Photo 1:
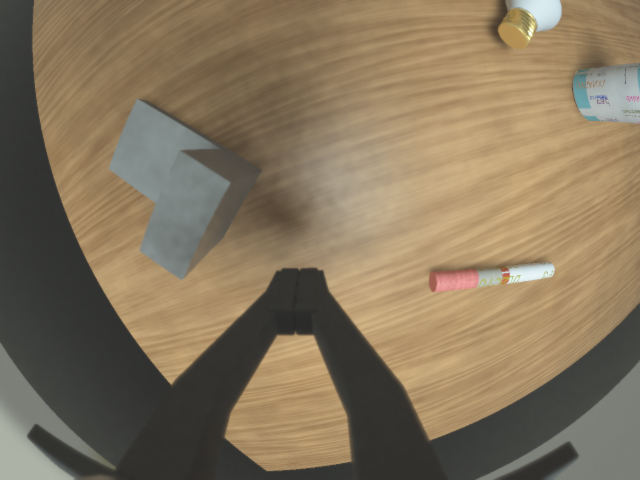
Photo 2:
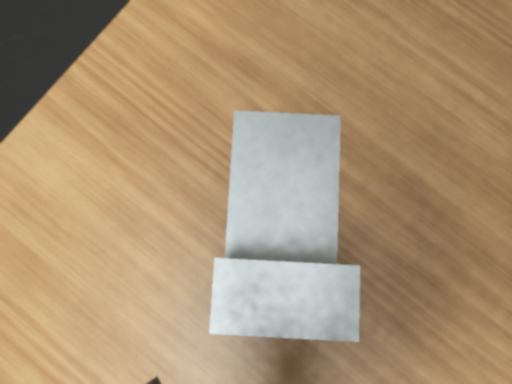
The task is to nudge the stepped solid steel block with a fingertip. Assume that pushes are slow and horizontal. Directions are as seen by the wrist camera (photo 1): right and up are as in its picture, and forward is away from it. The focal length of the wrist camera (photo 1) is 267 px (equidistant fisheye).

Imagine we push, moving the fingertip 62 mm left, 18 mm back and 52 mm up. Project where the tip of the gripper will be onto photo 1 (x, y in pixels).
(175, 175)

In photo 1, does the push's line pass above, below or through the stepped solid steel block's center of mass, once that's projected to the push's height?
Above it

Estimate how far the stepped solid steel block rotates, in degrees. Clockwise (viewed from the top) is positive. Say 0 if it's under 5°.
-19

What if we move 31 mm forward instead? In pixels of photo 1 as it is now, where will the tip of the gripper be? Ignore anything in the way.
(303, 271)

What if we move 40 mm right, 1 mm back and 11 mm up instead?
(378, 256)

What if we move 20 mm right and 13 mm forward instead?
(338, 275)

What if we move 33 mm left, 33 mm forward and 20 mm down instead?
(253, 301)

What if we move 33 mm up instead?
(300, 213)

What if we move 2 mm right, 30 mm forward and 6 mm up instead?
(307, 262)

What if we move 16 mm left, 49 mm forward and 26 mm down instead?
(283, 305)
